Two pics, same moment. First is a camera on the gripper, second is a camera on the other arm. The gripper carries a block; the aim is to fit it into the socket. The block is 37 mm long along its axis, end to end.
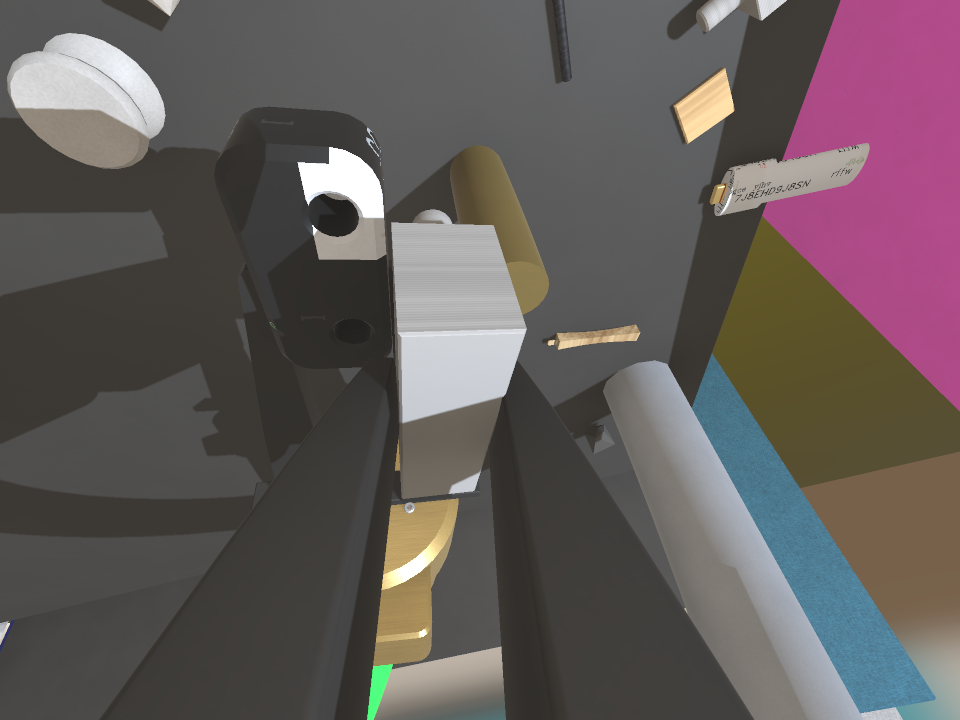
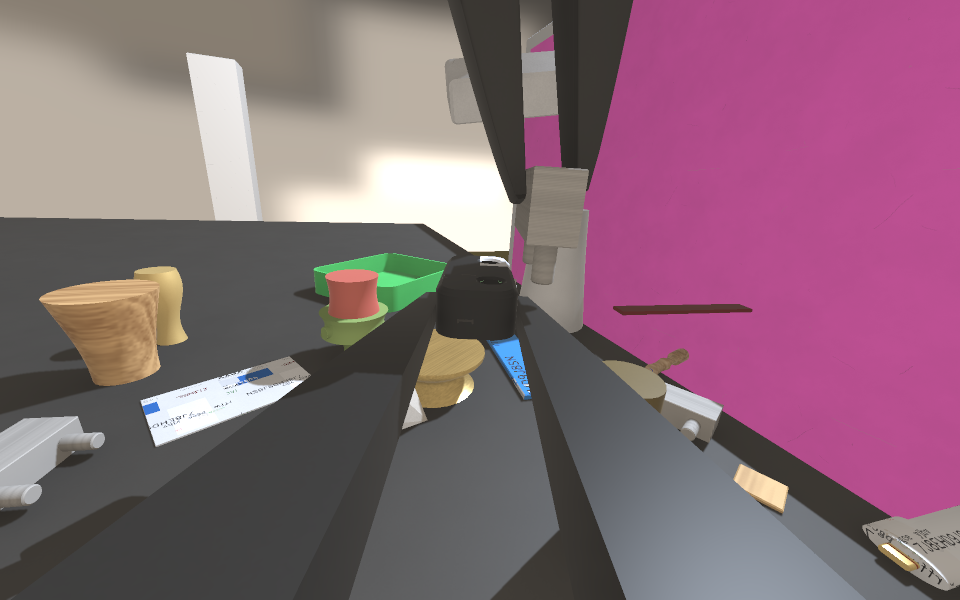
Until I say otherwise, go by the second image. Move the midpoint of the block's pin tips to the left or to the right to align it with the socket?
Left
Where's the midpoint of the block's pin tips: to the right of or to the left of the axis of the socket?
Right
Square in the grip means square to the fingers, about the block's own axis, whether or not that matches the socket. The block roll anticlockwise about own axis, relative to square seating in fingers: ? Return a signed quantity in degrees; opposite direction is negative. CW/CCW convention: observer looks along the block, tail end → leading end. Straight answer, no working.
-3
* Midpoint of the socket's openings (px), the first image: x=344, y=284
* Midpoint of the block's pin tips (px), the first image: x=428, y=288
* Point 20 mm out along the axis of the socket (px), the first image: x=338, y=357
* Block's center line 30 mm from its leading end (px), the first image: x=443, y=401
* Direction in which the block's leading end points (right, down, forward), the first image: [-0.16, -0.77, 0.61]
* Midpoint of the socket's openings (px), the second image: x=490, y=269
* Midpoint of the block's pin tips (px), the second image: x=535, y=271
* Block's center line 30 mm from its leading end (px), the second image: x=545, y=191
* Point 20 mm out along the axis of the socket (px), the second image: x=493, y=217
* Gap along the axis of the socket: 0.3 mm
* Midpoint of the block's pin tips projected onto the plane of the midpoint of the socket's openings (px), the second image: x=535, y=272
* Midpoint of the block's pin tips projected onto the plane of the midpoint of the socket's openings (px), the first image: x=428, y=287
